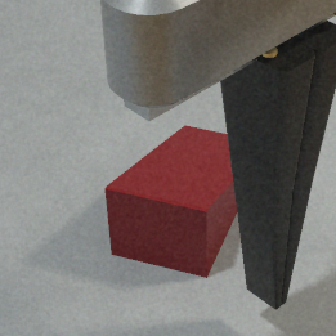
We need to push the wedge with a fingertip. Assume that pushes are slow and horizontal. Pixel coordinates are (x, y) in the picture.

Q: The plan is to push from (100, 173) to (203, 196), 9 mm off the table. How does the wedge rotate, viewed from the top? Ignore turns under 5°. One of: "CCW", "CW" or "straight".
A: CW
